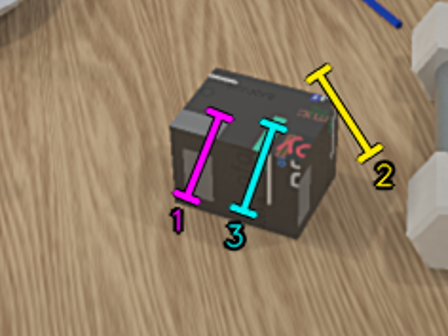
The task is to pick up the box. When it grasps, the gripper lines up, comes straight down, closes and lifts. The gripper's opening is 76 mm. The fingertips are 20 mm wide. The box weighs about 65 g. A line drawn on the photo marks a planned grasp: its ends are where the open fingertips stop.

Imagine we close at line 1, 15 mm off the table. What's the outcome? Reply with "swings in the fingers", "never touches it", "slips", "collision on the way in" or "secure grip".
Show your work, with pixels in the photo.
Open fingertips: (186, 197) and (219, 115)
Way in: clear.
The fingers overlap it by 42 mm from their tips.
Width at the pads: 61 mm
Once gripped, the pads press on it about 5° from head-on.
Weight: about 65 g
Center of mass: (255, 152), 35 mm horizontally from the middle of where it's gripped
The pads can hold that.
Answer: secure grip
